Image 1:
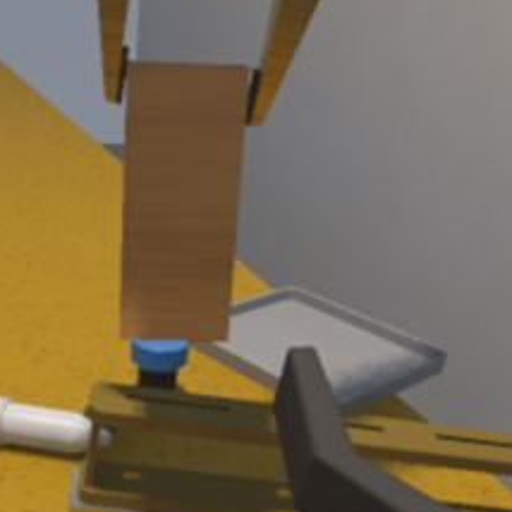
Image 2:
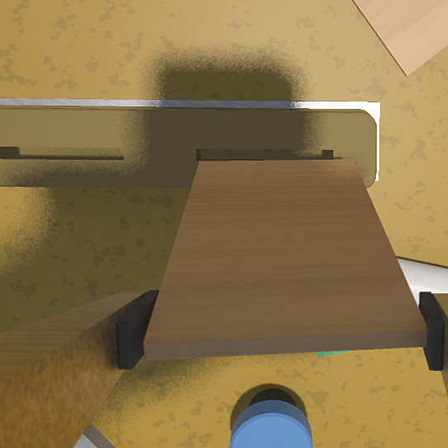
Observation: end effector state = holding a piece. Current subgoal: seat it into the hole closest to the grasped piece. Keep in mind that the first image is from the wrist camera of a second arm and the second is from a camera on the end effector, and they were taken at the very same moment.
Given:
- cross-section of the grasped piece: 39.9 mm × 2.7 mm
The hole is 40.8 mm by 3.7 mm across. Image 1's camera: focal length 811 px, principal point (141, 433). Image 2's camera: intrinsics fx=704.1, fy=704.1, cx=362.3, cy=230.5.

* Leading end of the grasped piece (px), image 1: (173, 340)
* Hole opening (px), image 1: (177, 403)
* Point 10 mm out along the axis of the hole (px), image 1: (182, 380)
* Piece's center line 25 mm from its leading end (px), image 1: (177, 271)
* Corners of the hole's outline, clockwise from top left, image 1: (125, 394), (229, 407), (230, 412), (125, 399)
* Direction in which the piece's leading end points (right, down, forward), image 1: [-0.04, 0.93, 0.37]
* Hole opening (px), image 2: (264, 155)
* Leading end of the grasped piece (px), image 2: (277, 165)
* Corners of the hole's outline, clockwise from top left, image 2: (195, 148), (333, 149), (333, 162), (196, 160)
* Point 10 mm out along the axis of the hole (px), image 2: (260, 158)
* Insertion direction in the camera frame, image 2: [-0.02, -0.19, 0.98]
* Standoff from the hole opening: 0.0258 m
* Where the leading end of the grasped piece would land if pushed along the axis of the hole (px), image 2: (286, 156)
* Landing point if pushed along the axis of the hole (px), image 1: (161, 400)
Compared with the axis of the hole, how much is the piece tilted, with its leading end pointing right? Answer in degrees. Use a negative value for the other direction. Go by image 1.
8
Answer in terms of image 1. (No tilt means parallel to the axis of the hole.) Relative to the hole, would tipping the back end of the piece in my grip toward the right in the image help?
Yes
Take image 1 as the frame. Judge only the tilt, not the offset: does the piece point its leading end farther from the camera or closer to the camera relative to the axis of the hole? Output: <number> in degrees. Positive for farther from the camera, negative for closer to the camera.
-9
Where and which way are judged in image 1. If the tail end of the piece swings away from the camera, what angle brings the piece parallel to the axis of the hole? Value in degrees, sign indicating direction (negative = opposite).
-9
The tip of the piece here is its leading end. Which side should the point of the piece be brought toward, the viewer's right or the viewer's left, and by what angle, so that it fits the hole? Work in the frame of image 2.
The viewer's right, 6°
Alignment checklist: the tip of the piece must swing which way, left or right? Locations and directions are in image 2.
right
